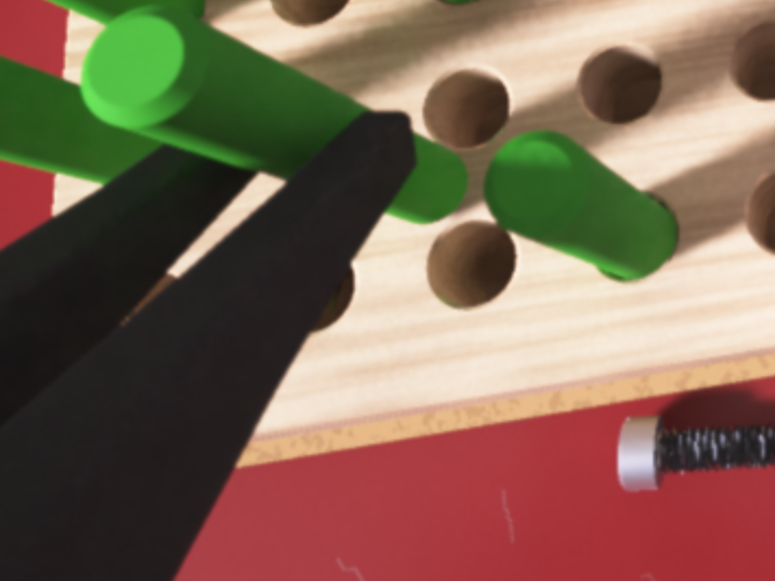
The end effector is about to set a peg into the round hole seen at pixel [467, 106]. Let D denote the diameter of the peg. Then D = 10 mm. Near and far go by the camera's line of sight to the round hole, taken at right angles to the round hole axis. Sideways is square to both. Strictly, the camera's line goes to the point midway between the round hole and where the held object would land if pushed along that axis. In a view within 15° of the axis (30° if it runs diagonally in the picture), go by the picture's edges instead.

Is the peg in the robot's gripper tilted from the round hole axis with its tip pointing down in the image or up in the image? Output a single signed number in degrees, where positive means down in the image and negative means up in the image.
0

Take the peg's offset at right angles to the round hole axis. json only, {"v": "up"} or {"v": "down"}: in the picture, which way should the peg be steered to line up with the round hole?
{"v": "up"}

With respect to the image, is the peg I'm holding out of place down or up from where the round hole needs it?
down

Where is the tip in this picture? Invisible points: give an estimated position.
(432, 186)

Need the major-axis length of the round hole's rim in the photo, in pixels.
87 px

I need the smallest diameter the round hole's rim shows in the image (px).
76 px

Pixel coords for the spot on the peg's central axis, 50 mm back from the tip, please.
(229, 100)

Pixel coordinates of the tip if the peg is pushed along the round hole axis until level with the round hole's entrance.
(432, 186)

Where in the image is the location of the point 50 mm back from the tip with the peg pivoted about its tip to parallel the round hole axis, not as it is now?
(229, 100)
